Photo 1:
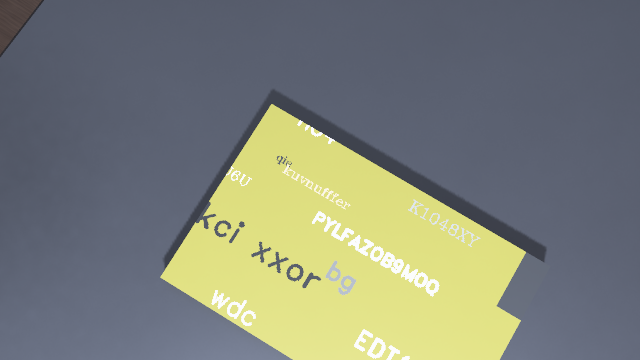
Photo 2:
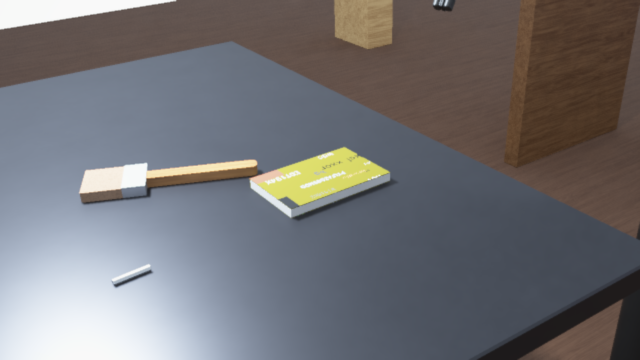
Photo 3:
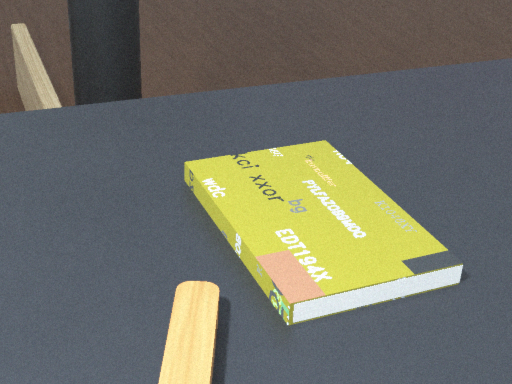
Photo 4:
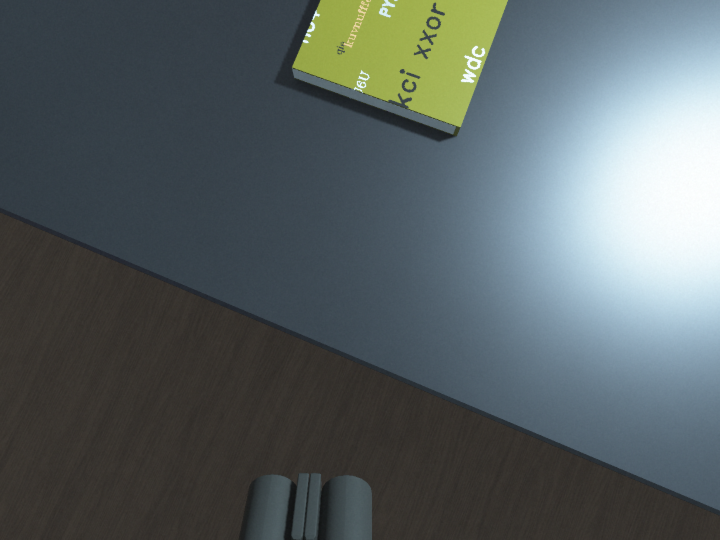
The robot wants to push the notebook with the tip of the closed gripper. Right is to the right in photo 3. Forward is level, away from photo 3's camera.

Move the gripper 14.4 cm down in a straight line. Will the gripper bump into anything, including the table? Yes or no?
No
